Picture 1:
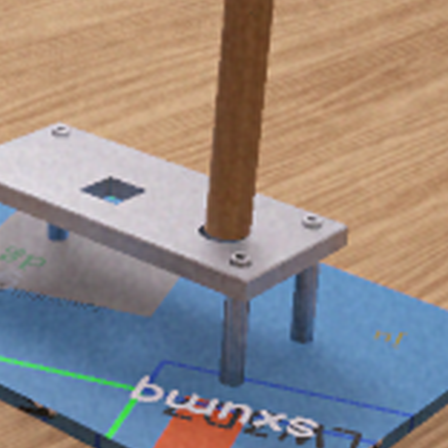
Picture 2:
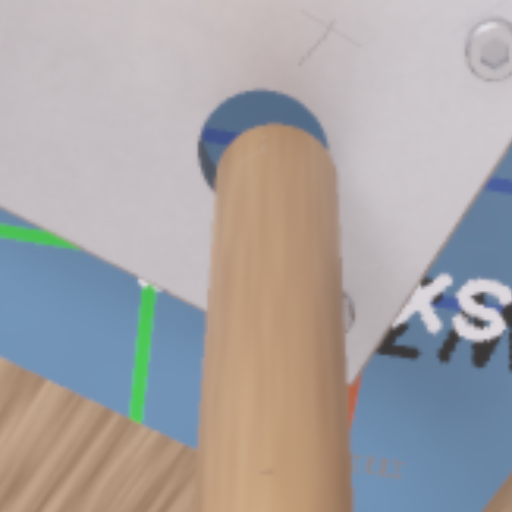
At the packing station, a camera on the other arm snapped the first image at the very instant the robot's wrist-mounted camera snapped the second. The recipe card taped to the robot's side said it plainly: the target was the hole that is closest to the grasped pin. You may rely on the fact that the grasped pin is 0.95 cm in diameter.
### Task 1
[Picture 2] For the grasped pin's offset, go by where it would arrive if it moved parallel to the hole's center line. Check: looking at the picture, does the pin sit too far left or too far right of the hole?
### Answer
Too far right
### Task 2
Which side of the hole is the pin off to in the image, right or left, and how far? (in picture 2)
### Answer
Right, 1.2 mm
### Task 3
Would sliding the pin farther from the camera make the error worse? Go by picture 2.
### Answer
Yes
